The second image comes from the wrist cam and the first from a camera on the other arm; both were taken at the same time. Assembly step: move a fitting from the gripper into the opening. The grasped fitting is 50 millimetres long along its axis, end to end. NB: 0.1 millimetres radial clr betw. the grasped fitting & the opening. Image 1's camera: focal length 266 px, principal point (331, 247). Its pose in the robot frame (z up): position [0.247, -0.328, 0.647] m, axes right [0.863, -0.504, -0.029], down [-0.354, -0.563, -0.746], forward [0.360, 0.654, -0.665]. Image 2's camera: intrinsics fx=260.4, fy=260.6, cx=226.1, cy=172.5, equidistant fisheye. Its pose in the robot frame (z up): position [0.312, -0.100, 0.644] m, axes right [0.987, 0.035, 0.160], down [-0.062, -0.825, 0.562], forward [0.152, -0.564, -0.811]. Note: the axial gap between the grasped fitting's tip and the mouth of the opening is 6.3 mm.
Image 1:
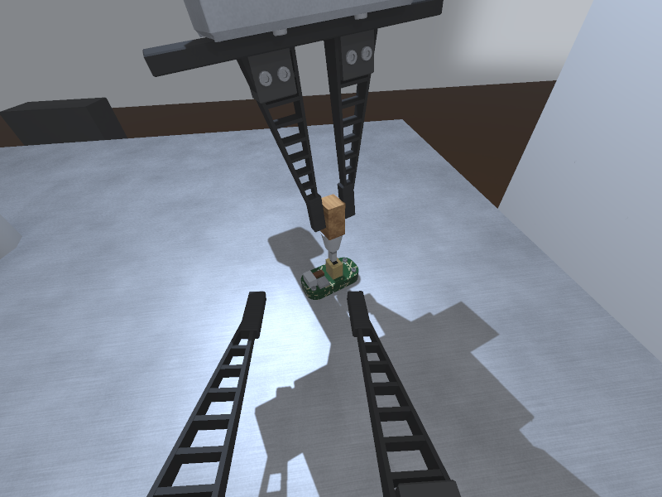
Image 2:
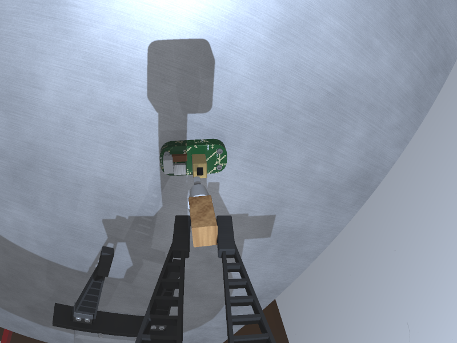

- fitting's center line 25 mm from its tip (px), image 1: (331, 232)
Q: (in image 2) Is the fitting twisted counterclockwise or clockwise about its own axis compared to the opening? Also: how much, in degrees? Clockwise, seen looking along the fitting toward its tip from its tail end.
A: Unclear from this view: somewhere between 25° clockwise and 5° counterclockwise. I'd look again from closer, or from another side.
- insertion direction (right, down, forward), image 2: [-0.16, -0.56, 0.81]
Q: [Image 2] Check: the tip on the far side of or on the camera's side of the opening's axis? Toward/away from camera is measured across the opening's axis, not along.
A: far side
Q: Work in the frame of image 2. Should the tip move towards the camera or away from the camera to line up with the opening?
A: towards
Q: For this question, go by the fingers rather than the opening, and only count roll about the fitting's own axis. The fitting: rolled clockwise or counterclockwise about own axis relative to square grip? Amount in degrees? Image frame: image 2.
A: Can't tell exactly from this view: somewhere between 11° clockwise and 19° counterclockwise. I'd look again from closer, or from another side.
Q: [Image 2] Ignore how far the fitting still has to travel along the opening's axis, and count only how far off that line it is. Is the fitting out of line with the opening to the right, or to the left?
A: left
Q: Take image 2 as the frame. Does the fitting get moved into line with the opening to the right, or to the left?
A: right
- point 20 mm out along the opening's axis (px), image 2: (202, 189)
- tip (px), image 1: (332, 258)
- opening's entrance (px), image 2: (200, 171)
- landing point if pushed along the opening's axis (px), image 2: (196, 174)
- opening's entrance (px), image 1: (334, 261)
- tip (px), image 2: (196, 180)
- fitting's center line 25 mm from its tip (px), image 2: (200, 204)
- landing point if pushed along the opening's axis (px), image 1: (332, 264)
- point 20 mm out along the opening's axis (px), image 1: (333, 242)
